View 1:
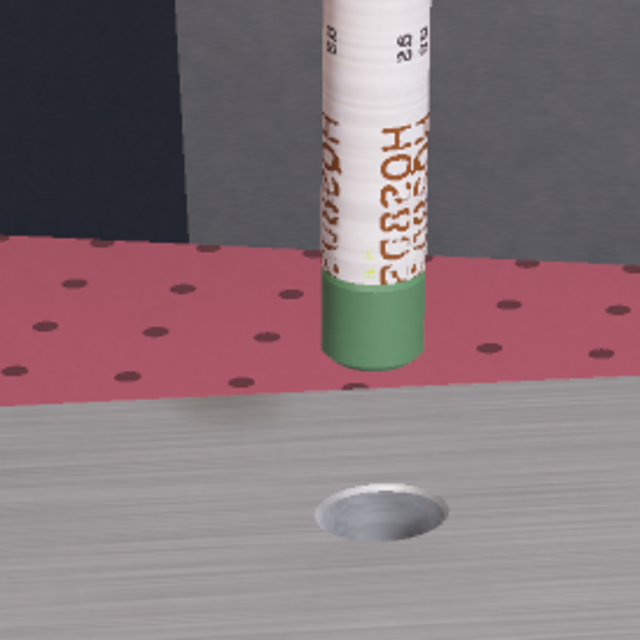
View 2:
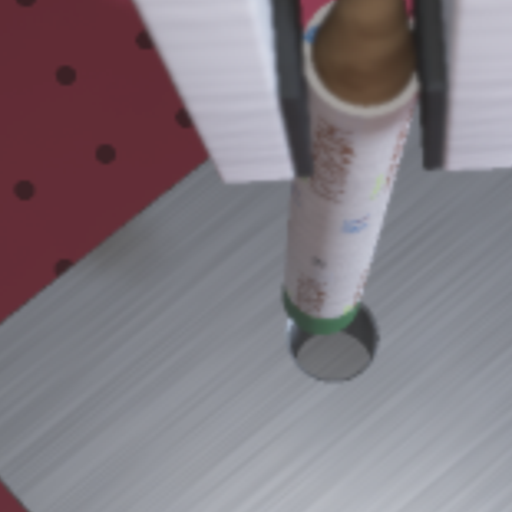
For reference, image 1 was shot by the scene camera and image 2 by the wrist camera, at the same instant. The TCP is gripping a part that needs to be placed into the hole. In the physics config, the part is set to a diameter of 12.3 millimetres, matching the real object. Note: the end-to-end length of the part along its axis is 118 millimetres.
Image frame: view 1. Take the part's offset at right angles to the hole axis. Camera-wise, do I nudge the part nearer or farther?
nearer

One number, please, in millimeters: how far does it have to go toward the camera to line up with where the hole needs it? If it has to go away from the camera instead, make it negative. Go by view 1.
+2 mm

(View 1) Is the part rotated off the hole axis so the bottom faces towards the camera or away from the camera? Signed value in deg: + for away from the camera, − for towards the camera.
2

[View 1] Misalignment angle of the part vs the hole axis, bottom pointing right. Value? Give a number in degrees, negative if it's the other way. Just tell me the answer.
-3

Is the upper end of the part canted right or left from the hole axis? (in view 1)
right
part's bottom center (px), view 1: [372, 353]
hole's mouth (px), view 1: [382, 512]
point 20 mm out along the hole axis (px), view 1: [375, 361]
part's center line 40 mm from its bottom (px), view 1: [376, 41]
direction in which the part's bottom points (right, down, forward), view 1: [-0.07, 0.89, 0.44]
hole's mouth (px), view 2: [332, 336]
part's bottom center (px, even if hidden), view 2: [320, 298]
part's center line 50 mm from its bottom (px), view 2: [338, 200]
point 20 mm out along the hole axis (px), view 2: [331, 308]
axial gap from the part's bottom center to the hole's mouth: 20 mm
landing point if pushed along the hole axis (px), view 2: [322, 328]
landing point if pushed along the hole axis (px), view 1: [378, 504]

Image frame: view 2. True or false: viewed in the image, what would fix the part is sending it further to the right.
True

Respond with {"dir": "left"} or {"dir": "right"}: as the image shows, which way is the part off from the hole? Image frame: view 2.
{"dir": "left"}
